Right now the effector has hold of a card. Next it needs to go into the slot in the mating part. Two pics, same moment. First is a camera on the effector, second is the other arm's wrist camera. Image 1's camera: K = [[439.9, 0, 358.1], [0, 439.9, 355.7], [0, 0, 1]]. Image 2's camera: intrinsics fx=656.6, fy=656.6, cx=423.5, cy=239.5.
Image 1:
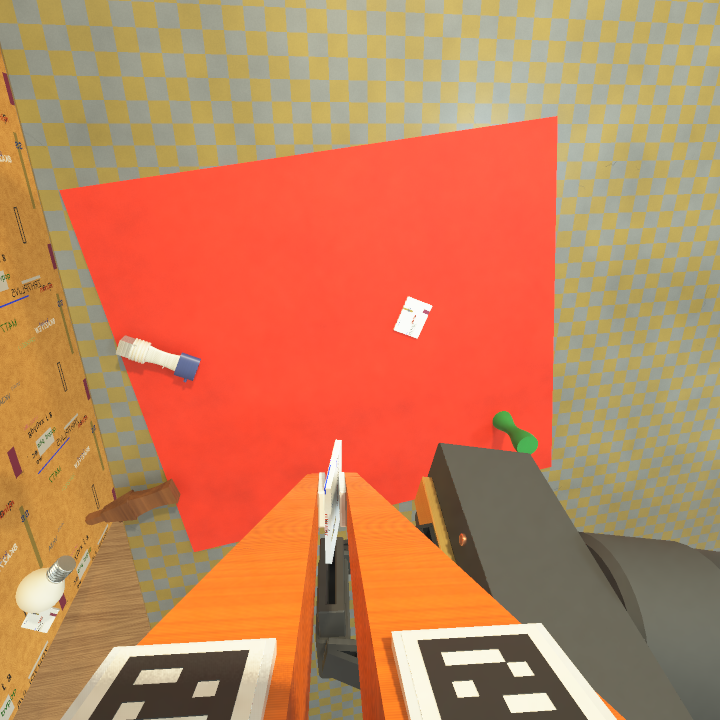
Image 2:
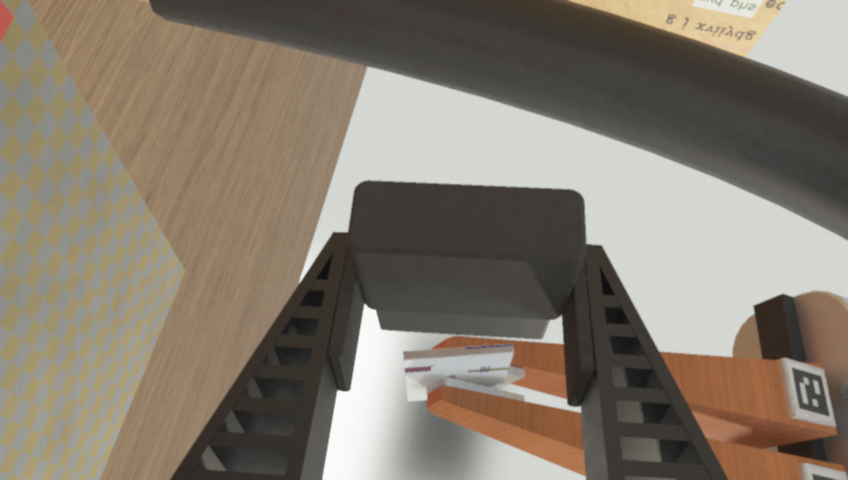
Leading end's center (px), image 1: (334, 534)
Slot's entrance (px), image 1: (331, 571)
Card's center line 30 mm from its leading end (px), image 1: (333, 466)
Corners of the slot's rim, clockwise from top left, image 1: (328, 543), (335, 543), (335, 602), (327, 603)
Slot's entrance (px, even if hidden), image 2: (462, 312)
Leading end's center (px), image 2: (458, 351)
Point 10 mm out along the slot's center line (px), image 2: (461, 330)
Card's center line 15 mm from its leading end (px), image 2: (455, 373)
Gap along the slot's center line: 18.3 mm
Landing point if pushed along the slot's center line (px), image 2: (459, 321)
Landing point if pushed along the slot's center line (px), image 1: (336, 570)
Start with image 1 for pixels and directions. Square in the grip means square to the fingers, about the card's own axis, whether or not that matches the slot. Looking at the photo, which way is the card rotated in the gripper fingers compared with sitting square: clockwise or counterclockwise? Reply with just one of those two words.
clockwise
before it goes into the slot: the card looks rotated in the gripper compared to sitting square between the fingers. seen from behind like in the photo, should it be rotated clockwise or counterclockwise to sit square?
counterclockwise
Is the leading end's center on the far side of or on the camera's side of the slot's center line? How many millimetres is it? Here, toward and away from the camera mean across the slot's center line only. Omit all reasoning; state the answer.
Far side, 0.3 mm
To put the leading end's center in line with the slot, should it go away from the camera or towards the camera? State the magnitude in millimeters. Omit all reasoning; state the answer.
Towards, 0.3 mm
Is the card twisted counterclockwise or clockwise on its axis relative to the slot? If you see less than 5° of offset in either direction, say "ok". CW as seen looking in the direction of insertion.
Clockwise
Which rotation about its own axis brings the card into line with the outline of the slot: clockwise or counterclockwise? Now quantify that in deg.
Counterclockwise, 8°
